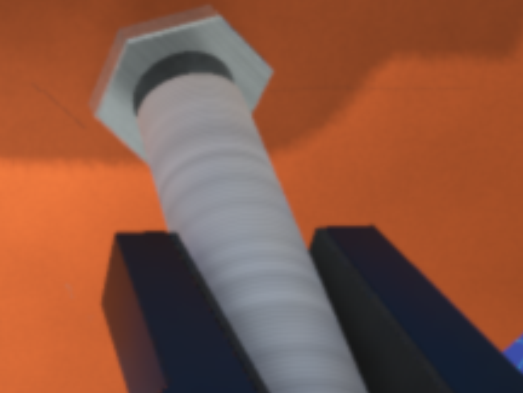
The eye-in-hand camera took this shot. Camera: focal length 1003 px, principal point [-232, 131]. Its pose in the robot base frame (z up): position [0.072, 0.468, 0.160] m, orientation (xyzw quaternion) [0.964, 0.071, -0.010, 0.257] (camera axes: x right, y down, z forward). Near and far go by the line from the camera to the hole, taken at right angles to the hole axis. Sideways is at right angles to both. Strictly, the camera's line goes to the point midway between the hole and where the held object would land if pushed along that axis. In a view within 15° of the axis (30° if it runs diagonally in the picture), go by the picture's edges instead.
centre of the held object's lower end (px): [190, 113]
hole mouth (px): [183, 95]
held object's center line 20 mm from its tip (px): [226, 217]
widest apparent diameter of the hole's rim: 105 px
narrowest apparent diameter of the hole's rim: 83 px
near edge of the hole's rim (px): [160, 59]
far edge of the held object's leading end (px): [211, 144]
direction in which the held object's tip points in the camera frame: [0.09, -0.66, 0.75]
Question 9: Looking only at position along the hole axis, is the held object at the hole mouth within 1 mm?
no
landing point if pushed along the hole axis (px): [175, 90]
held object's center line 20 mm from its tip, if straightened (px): [240, 191]
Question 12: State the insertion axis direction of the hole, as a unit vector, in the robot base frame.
[0.00, 0.00, -1.00]
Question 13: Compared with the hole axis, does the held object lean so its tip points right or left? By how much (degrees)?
9 deg right
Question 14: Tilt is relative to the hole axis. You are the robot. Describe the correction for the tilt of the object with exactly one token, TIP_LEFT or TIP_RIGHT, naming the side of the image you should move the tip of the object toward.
TIP_LEFT
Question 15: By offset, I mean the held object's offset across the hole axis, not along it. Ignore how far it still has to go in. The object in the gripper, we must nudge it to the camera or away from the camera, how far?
Away from the camera, 1 mm.
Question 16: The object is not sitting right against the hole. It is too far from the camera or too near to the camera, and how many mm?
Too near to the camera, by 1 mm.
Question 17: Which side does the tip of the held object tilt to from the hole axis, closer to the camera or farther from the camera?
closer
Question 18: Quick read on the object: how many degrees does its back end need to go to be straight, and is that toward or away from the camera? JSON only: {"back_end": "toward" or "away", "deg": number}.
{"back_end": "toward", "deg": 8}
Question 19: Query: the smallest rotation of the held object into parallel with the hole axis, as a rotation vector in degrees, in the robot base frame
[-12, 0, 0]
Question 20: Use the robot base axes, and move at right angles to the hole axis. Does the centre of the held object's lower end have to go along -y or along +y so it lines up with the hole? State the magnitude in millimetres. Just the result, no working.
1 mm -y
